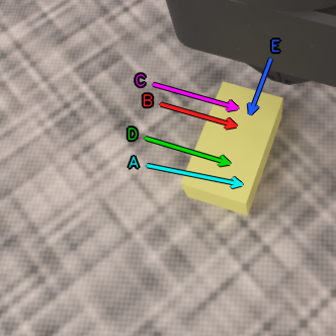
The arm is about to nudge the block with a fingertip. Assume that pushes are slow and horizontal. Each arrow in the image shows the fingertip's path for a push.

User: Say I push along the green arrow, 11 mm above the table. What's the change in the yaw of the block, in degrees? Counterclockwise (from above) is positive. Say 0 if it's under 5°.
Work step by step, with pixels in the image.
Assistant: The push goes from (146, 138) to (228, 163).
In the image, it goes mostly right.
The center of mass is at (235, 147).
The push's line passes below the center of mass.
Pushing right, below the center of mass, turns it counterclockwise.
Answer: 29
